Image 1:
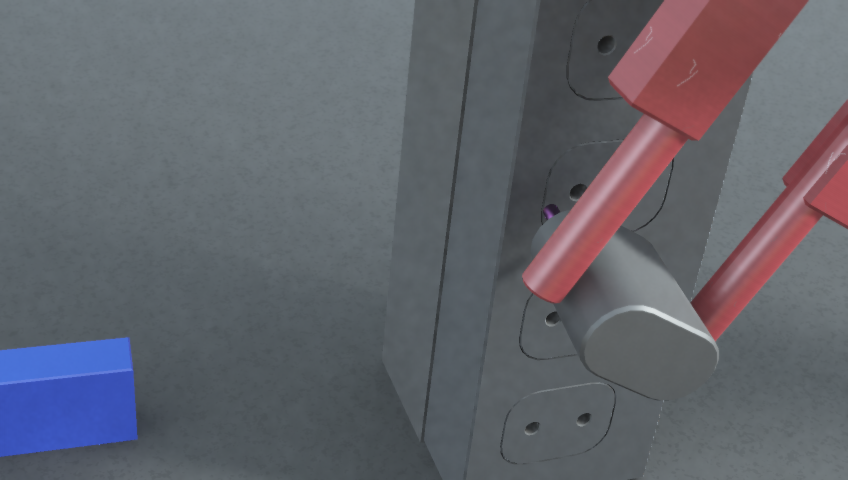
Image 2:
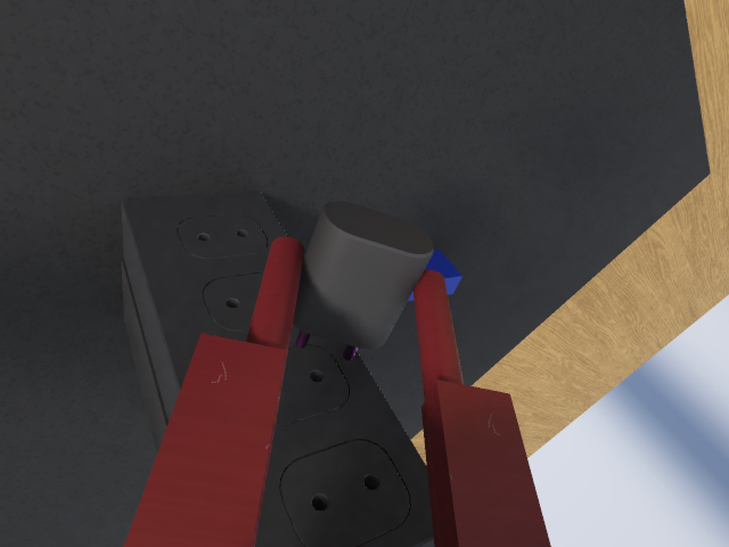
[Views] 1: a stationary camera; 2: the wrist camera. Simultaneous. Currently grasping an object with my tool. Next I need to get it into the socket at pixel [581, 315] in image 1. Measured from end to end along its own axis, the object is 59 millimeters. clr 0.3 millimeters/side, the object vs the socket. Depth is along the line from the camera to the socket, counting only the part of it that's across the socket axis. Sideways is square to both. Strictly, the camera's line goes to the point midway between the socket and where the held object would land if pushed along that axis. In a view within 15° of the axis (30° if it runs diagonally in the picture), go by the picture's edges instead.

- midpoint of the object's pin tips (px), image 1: (575, 222)
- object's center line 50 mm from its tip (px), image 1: (638, 333)
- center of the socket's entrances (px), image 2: (254, 299)
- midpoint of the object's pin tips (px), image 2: (324, 351)
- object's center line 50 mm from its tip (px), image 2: (370, 248)
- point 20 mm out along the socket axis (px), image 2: (260, 264)
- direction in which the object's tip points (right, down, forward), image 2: [-0.35, 0.77, 0.54]
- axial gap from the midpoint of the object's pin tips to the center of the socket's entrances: 7.9 mm
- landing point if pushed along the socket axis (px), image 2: (320, 364)
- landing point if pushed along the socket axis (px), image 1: (563, 208)
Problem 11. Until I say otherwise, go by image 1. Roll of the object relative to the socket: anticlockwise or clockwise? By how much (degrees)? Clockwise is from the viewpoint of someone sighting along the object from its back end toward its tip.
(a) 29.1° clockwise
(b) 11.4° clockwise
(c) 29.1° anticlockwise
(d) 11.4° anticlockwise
a
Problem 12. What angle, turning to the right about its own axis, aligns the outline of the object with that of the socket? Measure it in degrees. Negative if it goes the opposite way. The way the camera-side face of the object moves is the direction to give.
-29.1
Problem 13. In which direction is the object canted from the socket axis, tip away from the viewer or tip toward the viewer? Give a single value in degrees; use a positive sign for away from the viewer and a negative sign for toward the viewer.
4.1
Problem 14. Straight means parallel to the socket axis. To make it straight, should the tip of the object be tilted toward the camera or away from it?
The tip should be tilted 4.1° toward the camera.
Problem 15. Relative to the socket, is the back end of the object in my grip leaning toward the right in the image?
No
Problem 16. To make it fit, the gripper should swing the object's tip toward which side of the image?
Left
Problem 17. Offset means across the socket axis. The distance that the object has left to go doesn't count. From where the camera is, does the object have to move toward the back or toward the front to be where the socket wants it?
back
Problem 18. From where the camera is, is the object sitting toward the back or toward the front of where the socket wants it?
front
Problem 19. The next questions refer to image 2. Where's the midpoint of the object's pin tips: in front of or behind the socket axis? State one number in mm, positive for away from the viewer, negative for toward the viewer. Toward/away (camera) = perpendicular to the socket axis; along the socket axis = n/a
-27.9
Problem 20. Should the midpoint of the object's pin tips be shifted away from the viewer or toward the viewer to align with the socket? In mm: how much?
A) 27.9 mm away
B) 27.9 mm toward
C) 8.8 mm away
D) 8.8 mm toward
A
